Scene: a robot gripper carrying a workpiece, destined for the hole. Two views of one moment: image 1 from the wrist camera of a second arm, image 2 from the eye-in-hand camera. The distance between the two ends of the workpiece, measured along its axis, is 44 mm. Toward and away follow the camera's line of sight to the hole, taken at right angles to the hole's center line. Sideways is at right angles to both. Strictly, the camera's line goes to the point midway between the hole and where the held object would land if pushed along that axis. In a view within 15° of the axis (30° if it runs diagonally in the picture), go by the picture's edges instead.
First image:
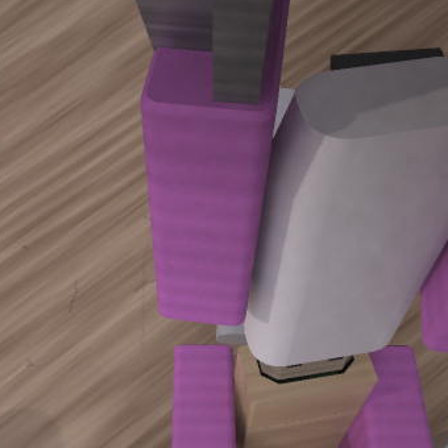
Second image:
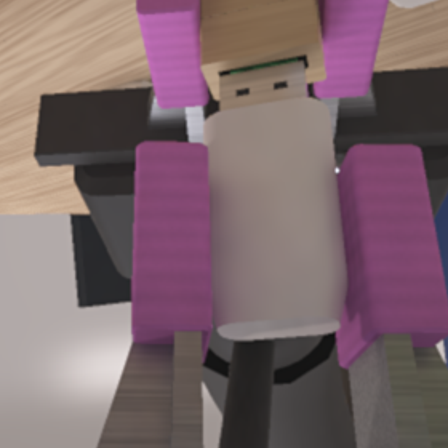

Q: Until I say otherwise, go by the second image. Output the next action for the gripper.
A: It's lined up and straight, so slide it straight in.
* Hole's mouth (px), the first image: (306, 364)
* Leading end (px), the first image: (306, 362)
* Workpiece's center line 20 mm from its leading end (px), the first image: (335, 278)
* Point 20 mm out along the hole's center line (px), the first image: (336, 281)
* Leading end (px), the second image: (262, 75)
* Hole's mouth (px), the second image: (264, 72)
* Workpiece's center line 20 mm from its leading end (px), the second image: (269, 180)
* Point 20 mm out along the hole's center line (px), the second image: (270, 176)
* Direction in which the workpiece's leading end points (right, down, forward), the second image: [0.02, -0.90, 0.43]
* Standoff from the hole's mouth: 1 mm
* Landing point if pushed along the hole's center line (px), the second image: (262, 73)
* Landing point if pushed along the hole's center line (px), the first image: (305, 364)
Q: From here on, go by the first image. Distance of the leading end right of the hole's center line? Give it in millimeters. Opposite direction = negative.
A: 0
